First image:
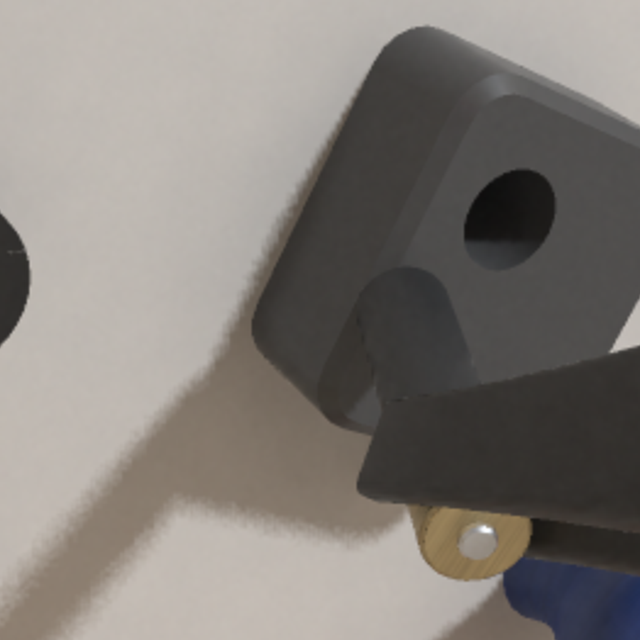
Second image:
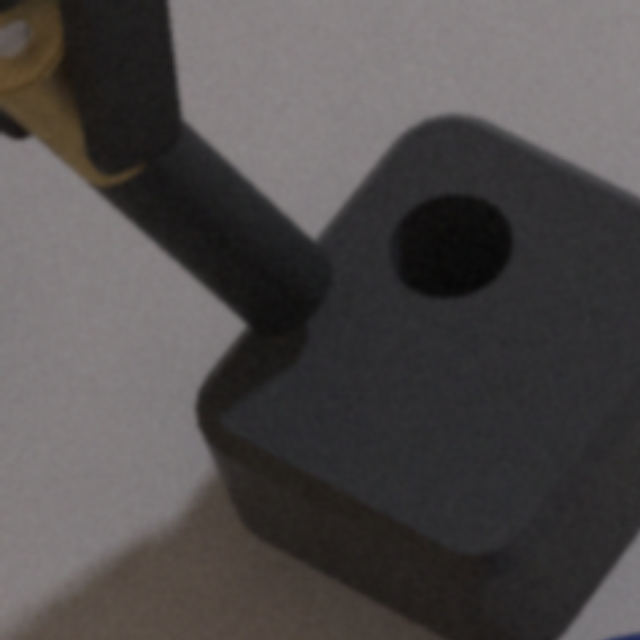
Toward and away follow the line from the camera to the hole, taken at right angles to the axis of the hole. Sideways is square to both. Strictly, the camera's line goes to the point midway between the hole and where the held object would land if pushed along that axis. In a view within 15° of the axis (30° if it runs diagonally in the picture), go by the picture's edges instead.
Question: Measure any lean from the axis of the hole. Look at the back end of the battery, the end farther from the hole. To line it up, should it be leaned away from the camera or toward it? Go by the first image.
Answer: Away
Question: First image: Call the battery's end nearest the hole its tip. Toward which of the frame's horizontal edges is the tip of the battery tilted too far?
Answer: Toward the top edge
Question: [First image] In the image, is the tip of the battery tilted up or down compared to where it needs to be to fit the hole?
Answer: up
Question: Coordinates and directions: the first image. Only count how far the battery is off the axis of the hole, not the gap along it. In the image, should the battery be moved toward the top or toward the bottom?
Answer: Top
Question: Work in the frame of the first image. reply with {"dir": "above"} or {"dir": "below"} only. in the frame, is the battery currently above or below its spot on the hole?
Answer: {"dir": "below"}
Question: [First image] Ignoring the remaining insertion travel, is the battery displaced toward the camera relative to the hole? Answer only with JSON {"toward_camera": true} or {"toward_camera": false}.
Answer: {"toward_camera": true}
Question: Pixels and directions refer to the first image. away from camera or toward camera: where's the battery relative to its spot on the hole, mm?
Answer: toward camera, 6.5 mm
